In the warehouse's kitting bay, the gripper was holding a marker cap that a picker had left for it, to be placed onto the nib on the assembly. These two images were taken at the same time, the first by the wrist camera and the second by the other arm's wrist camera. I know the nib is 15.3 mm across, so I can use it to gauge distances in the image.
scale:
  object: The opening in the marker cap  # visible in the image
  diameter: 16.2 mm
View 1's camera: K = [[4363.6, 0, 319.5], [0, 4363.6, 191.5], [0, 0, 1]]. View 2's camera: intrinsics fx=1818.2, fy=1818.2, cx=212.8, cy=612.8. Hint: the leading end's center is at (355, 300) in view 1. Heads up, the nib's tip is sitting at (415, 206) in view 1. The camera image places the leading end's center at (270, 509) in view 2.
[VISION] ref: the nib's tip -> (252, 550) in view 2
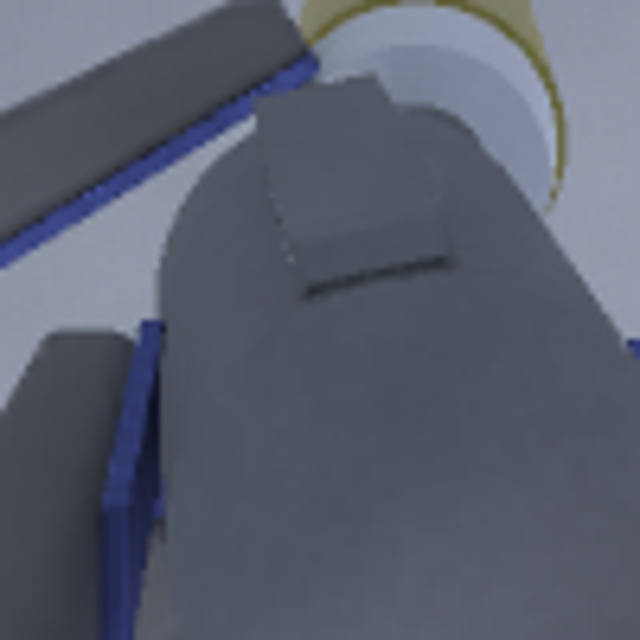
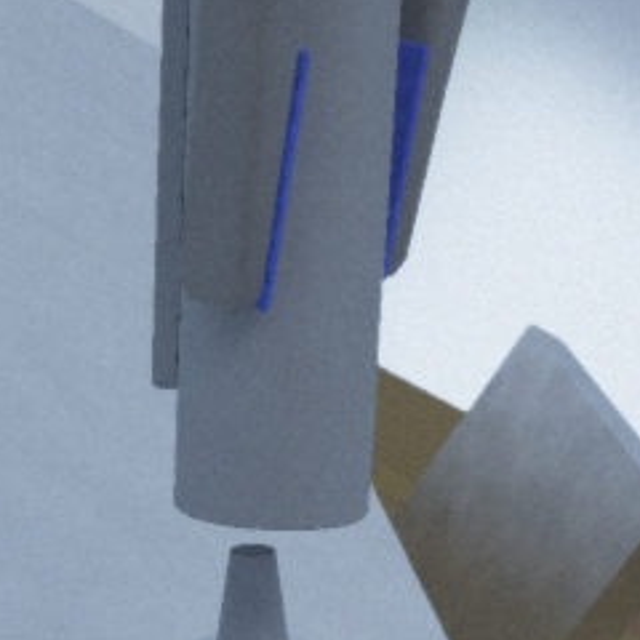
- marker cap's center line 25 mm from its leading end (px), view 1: (385, 393)
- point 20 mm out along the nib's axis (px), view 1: (414, 263)
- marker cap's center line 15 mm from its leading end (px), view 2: (278, 353)
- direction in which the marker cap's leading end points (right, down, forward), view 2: [-0.04, 0.96, 0.27]
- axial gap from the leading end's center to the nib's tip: 5 mm
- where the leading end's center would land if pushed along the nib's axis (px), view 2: (270, 563)
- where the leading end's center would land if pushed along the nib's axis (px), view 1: (356, 283)

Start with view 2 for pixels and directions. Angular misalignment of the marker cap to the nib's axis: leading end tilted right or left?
left

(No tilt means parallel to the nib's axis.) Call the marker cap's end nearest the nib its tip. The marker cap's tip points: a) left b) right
a

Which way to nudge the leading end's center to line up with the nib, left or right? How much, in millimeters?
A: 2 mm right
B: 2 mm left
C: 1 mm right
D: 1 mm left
B

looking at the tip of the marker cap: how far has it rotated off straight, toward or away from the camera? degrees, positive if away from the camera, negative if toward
-3°

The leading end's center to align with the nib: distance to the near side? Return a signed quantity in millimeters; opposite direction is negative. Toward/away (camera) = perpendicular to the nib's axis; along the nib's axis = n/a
-4

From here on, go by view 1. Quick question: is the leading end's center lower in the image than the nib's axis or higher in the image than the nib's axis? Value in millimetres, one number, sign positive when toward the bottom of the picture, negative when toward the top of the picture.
4

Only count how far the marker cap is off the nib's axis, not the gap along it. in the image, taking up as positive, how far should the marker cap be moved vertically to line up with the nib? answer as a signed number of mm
+4 mm
